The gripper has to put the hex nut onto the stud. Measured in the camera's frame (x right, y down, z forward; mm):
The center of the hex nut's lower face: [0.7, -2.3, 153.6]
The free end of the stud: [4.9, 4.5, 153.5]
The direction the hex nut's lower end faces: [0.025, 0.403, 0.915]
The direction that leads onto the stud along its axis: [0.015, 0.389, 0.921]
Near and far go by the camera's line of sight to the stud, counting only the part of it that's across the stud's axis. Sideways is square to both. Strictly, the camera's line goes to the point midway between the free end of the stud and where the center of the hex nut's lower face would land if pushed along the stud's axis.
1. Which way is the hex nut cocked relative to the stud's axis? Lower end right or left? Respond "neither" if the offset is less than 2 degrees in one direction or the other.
neither
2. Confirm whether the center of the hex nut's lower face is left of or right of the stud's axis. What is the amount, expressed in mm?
Left, 4.3 mm
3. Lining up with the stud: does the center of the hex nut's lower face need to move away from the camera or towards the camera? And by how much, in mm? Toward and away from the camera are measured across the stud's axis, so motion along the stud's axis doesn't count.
Towards, 6.2 mm
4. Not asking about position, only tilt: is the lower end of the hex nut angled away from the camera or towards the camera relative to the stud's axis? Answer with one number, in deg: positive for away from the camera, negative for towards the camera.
-1
